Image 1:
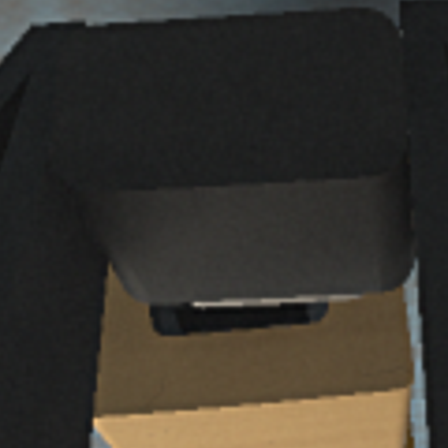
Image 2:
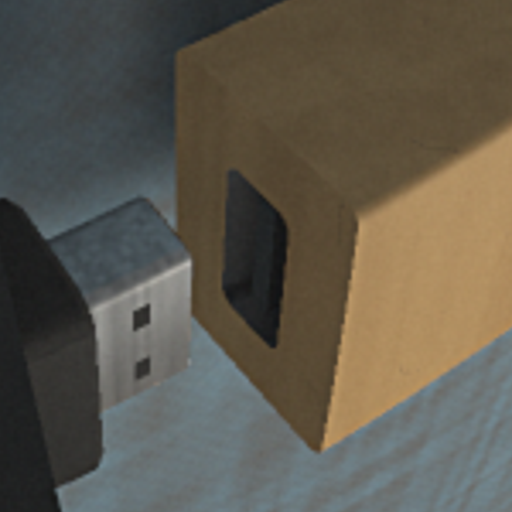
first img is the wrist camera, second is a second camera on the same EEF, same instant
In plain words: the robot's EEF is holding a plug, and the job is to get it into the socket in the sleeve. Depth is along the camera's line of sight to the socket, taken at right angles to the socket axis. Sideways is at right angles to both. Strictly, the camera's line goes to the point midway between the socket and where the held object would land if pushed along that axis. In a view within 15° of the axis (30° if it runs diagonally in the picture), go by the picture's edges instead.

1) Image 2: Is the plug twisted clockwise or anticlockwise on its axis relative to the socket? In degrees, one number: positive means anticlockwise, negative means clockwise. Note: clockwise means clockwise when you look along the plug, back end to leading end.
-4

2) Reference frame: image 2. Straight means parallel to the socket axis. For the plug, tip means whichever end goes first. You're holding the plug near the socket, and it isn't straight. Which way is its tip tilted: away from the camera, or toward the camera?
toward

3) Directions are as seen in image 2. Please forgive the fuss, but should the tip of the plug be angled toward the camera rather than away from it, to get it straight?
No

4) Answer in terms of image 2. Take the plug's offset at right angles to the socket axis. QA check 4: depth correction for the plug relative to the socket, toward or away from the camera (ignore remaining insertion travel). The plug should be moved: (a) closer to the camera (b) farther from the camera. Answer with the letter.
b

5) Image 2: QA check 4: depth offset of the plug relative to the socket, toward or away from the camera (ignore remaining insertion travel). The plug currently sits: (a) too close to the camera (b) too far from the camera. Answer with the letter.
a
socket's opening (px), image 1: [237, 289]
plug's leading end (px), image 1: [277, 265]
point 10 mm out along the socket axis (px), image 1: [225, 247]
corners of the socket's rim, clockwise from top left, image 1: [146, 257], [321, 241], [330, 321], [151, 338]
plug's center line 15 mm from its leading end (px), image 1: [252, 184]
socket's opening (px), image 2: [253, 261]
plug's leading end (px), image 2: [167, 284]
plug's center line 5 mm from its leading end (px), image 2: [96, 320]
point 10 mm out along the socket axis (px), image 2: [122, 329]
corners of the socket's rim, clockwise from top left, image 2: [227, 160], [289, 221], [276, 355], [221, 295]
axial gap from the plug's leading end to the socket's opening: 7.2 mm
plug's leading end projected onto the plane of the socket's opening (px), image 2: [263, 234]
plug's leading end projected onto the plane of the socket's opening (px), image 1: [283, 295]
